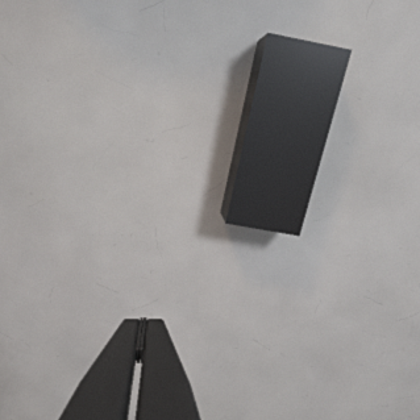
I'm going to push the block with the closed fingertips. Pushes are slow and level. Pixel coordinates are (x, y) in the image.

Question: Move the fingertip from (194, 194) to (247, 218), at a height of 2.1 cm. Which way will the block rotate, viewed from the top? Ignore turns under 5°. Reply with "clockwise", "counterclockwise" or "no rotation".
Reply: counterclockwise
